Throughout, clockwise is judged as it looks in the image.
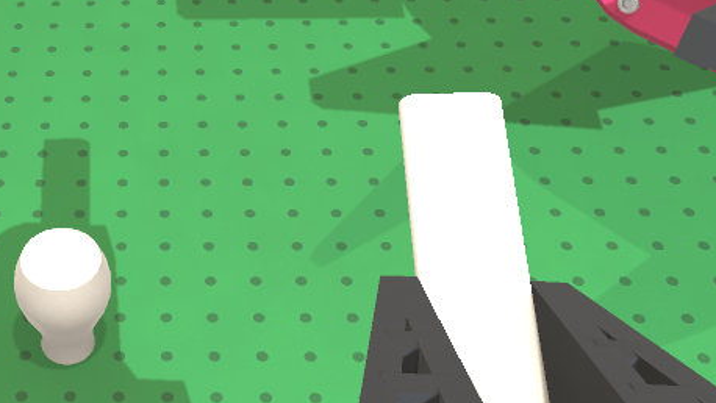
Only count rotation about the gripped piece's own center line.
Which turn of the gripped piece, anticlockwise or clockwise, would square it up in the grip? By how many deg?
4° clockwise
